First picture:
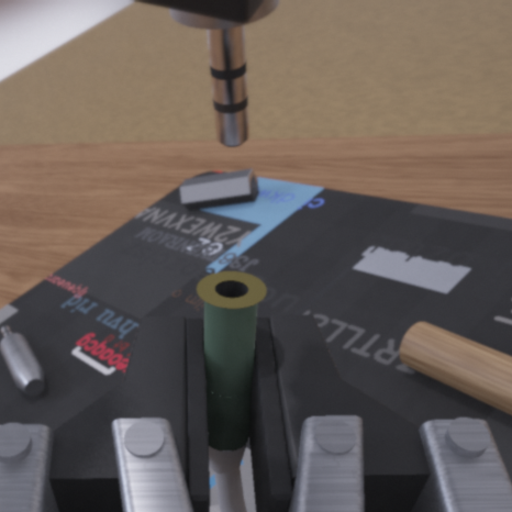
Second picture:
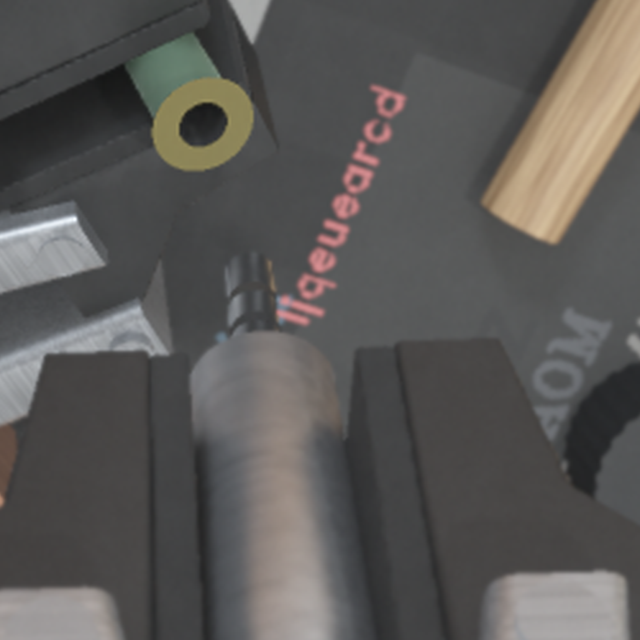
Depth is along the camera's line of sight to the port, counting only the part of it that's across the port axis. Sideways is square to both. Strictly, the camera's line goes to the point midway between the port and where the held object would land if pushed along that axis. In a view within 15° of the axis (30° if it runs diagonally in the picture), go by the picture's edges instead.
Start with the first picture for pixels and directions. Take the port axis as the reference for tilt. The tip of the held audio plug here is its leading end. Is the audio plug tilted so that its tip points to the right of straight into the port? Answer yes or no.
yes
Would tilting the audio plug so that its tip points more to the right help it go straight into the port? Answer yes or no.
no
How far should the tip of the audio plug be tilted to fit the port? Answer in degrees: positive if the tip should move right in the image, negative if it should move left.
-5°
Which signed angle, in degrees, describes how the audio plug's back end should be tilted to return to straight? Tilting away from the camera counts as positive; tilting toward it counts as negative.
+14°
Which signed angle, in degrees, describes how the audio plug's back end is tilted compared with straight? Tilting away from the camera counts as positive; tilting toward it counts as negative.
-14°
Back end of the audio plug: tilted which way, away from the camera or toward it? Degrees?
Toward the camera, 14°
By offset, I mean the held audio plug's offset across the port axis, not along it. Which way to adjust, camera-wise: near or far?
Far.
